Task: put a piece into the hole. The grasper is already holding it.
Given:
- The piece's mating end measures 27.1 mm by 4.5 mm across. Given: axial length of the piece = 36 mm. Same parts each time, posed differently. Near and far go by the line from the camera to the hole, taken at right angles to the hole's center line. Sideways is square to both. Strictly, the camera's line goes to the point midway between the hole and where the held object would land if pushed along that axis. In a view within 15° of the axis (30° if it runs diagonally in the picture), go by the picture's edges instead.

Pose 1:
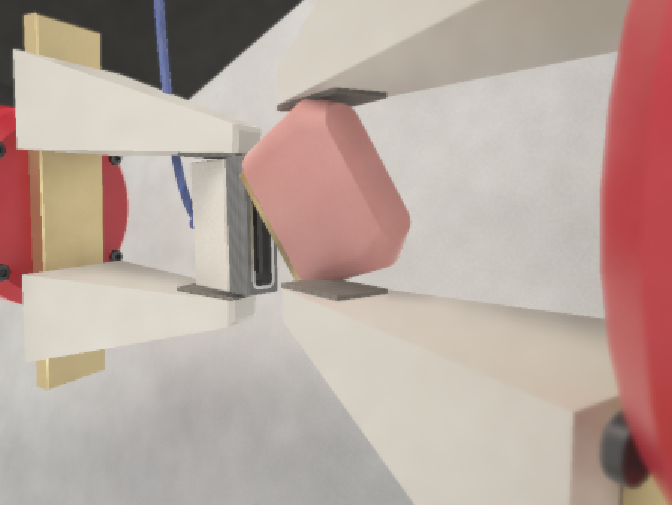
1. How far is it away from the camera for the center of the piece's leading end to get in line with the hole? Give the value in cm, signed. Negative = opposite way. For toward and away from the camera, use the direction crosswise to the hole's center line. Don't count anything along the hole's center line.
0.00
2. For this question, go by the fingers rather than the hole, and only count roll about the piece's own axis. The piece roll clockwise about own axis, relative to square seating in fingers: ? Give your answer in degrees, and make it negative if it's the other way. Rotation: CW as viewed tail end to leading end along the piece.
-22
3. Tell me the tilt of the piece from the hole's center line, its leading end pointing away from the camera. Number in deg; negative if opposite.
14
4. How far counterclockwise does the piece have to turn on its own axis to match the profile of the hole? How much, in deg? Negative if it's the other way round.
-20
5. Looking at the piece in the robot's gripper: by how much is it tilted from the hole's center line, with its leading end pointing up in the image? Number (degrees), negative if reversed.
-15
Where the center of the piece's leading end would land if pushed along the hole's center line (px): (261, 225)

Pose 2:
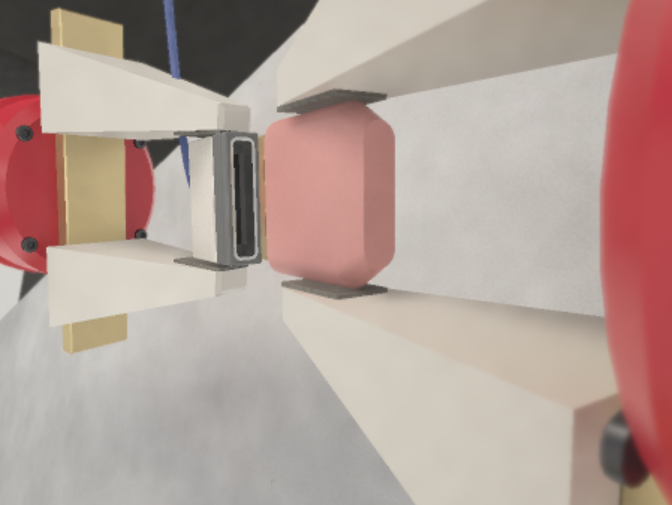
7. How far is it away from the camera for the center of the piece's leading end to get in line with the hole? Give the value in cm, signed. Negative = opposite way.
0.00
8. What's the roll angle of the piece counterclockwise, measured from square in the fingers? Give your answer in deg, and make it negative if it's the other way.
0
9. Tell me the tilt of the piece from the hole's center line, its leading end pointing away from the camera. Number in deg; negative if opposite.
0
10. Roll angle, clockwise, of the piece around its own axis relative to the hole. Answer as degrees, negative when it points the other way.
0
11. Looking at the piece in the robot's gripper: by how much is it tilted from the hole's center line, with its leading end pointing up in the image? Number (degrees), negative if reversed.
0
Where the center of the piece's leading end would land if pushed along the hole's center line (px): (244, 199)

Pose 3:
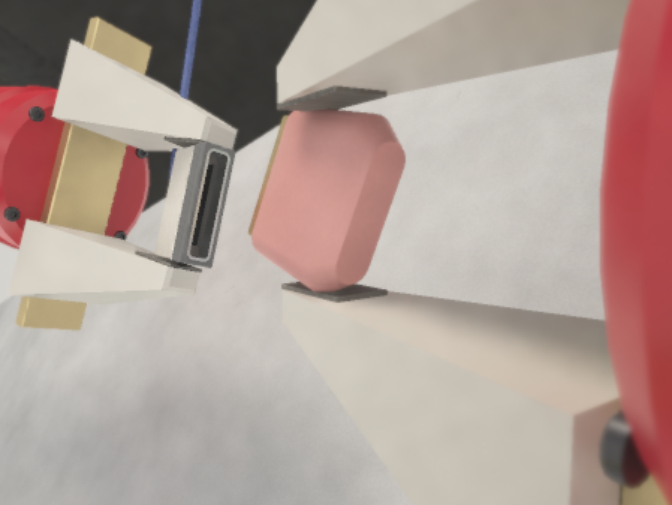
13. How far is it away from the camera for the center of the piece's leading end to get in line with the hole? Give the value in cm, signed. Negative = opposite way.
-0.55
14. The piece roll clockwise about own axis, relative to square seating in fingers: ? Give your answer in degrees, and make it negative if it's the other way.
15
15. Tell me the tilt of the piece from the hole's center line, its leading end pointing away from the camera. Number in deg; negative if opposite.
3
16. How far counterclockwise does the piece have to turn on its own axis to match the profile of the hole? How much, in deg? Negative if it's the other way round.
-1
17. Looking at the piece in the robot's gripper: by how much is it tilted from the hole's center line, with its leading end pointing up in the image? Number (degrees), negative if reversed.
12
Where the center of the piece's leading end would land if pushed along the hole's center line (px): (226, 183)

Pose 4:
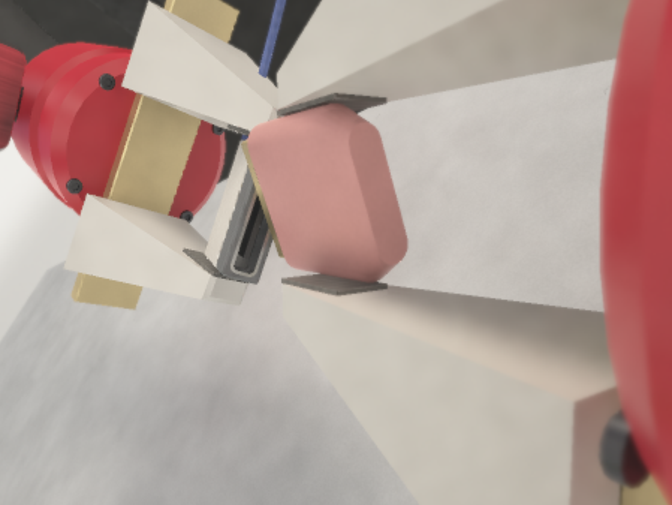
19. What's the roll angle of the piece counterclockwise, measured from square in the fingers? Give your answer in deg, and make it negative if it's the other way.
20
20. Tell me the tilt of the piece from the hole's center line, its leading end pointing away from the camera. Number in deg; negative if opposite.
-11
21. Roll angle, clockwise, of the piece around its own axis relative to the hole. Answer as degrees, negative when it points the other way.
-38
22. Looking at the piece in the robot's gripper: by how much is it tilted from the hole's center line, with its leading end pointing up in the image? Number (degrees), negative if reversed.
-10
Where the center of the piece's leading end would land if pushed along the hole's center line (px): (267, 198)

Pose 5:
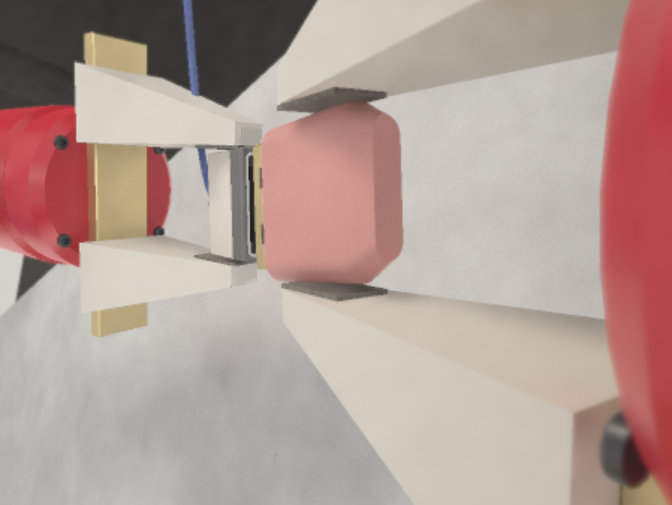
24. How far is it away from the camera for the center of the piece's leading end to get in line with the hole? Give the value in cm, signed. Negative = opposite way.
1.49
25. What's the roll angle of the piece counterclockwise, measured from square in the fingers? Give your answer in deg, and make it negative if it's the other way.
-4
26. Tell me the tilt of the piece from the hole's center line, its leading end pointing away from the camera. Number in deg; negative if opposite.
-5
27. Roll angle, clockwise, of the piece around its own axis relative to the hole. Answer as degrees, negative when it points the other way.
3
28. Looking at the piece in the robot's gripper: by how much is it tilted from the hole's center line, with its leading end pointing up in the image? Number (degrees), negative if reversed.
-6
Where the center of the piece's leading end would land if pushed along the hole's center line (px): (208, 206)

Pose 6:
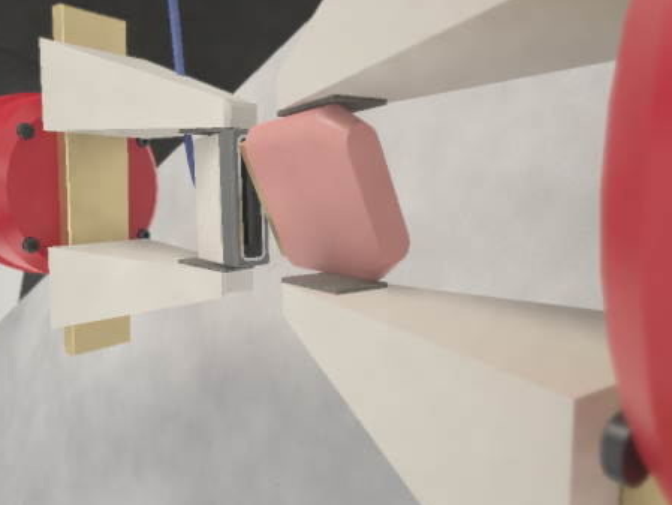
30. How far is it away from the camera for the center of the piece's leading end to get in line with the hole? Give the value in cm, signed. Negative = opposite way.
0.00
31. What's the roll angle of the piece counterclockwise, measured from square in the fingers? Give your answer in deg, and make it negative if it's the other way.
23
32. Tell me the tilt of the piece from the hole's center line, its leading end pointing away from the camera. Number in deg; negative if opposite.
0
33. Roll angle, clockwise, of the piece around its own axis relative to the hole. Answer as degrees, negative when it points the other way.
-23
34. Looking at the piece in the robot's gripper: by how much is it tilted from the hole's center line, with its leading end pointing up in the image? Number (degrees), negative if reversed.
0
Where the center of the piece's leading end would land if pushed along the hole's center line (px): (251, 199)

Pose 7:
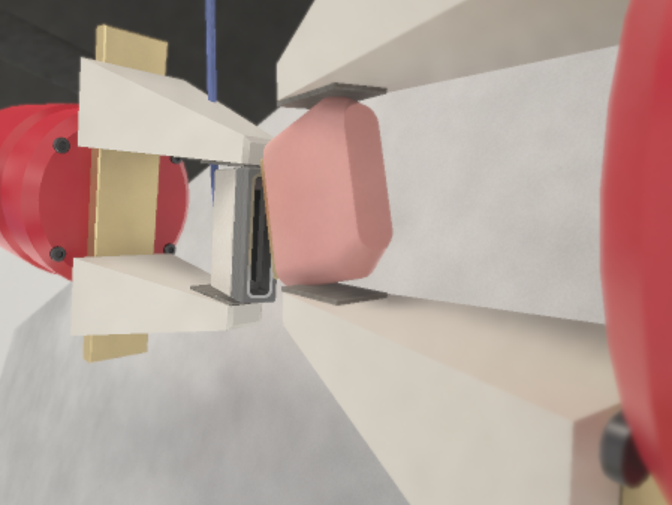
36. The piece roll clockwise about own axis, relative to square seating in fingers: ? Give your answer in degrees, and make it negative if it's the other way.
0
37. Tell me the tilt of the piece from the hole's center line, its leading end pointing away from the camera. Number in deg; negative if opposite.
3
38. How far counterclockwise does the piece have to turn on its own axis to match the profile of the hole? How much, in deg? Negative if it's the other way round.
-4
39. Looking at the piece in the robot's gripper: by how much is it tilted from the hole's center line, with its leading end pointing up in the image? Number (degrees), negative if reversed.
-14
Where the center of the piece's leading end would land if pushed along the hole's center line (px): (264, 216)

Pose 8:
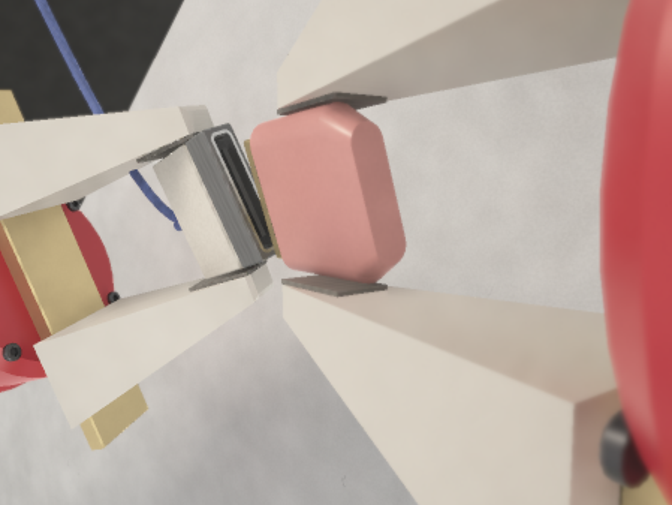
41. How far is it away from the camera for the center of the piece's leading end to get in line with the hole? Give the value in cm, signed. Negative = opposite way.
-0.07
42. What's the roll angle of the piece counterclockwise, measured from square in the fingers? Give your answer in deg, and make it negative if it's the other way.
17
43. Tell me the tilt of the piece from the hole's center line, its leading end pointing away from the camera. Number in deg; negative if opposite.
17
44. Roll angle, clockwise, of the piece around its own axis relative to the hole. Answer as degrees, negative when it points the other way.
2
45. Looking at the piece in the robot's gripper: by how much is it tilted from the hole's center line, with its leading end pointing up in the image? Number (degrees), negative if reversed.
11
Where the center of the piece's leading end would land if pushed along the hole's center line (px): (255, 204)
